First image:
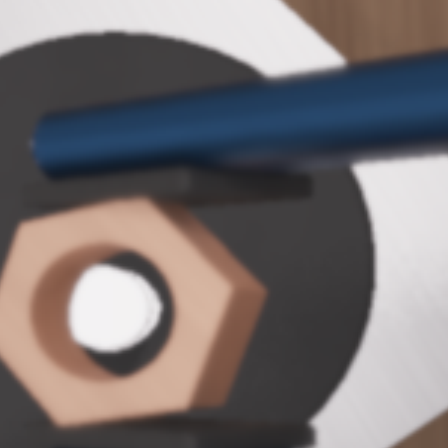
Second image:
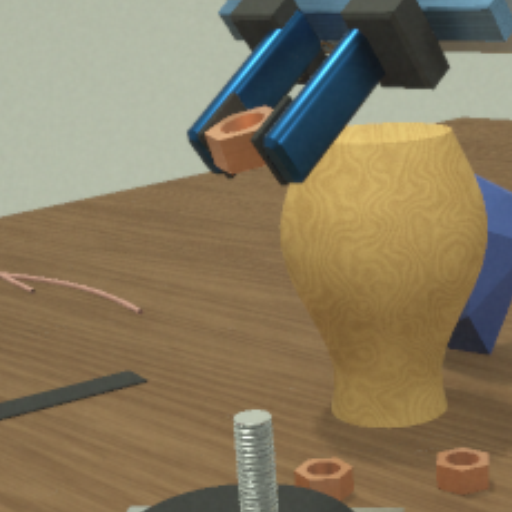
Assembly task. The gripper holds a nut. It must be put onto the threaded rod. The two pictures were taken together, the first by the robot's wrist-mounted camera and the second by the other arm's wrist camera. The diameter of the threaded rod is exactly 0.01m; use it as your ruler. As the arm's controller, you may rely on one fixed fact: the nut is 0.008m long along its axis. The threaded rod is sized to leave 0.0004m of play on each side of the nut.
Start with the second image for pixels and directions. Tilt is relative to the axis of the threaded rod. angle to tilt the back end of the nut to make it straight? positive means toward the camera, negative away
-10°
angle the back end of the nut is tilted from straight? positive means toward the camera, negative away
+10°
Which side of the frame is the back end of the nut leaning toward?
Left
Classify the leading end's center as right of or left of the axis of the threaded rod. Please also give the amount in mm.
right, 4.9 mm
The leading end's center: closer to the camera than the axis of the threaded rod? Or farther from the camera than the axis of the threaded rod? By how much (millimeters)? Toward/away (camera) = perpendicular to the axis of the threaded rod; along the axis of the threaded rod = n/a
farther, 3.2 mm
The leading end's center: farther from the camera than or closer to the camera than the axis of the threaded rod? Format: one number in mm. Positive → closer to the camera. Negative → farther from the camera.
-3.2
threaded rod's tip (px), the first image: (104, 308)
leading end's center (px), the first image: (141, 314)
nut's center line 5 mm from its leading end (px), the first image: (117, 313)
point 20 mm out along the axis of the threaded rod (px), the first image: (93, 307)
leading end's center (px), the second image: (253, 157)
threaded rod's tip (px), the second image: (252, 416)
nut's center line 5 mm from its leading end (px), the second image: (247, 137)
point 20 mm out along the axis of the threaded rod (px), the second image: (246, 339)
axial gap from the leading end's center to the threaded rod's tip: 63.2 mm
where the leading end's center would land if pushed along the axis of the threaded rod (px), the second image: (271, 410)
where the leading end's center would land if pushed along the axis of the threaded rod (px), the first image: (160, 314)
